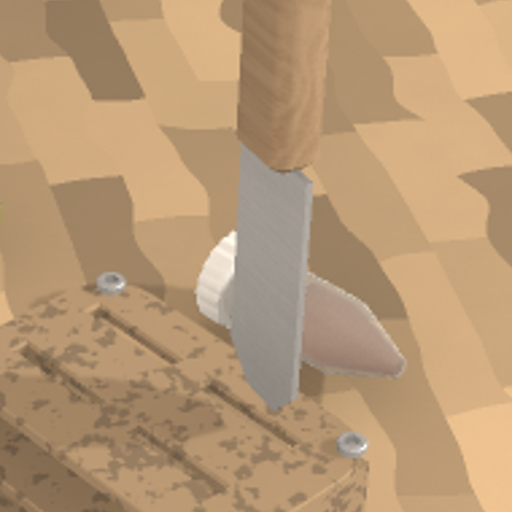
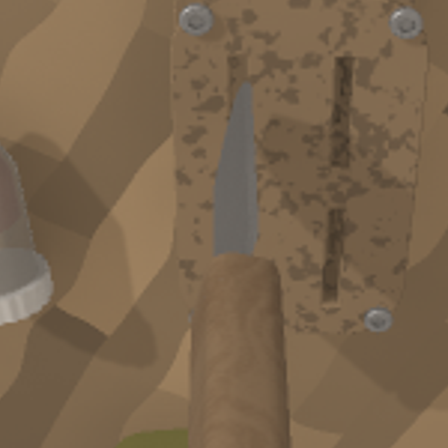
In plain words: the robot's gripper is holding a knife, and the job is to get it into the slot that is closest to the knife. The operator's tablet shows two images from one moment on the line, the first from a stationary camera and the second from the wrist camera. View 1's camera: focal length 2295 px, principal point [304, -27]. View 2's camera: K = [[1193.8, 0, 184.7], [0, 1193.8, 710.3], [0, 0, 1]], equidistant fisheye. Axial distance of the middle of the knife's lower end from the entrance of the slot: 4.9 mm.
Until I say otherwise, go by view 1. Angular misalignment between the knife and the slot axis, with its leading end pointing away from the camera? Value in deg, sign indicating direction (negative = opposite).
0

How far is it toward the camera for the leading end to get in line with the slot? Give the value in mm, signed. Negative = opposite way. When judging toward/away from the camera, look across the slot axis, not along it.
-0.1

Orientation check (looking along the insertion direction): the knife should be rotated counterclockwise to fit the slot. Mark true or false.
True
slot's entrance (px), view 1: [248, 413]
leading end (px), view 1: [261, 396]
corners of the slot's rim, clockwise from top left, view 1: [200, 387], [211, 381], [298, 440], [287, 447]
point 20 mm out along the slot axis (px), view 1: [253, 338]
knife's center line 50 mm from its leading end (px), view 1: [274, 200]
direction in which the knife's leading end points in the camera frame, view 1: [-0.06, 0.88, 0.47]
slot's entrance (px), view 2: [239, 114]
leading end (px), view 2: [231, 117]
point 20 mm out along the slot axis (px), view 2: [241, 161]
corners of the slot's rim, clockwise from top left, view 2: [231, 58], [247, 58], [247, 168], [232, 168]
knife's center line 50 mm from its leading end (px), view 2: [234, 253]
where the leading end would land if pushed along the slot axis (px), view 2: [231, 106]
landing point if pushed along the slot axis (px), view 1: [260, 414]

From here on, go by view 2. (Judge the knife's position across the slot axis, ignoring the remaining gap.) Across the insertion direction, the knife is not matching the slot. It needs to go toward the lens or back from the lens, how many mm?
Back from the lens, 2.0 mm.

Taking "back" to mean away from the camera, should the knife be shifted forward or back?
back
